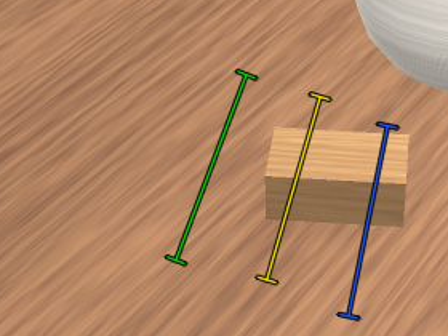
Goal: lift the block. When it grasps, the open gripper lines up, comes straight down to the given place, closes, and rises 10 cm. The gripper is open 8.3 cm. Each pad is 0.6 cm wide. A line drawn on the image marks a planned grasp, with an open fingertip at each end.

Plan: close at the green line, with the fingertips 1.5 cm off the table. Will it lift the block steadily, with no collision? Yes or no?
No
